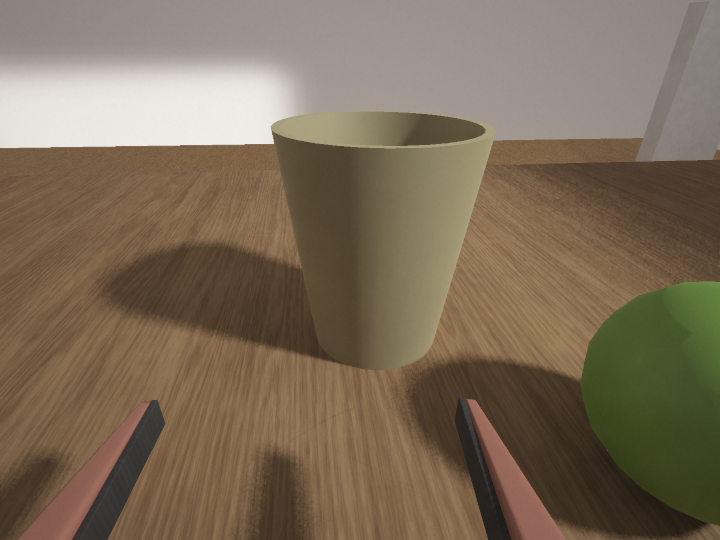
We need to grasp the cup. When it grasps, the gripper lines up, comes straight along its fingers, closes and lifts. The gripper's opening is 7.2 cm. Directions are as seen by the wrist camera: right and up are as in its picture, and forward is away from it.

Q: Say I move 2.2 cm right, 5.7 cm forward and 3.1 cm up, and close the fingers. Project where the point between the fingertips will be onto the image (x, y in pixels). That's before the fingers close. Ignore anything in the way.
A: (384, 278)

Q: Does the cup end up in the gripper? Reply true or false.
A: false

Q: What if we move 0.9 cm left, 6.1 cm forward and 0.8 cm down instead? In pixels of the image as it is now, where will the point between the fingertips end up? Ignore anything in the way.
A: (308, 376)

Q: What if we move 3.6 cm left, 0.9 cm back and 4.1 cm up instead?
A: (143, 242)

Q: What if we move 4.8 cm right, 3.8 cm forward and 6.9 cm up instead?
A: (464, 169)

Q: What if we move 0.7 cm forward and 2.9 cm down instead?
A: (313, 510)

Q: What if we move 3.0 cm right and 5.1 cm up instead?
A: (431, 201)
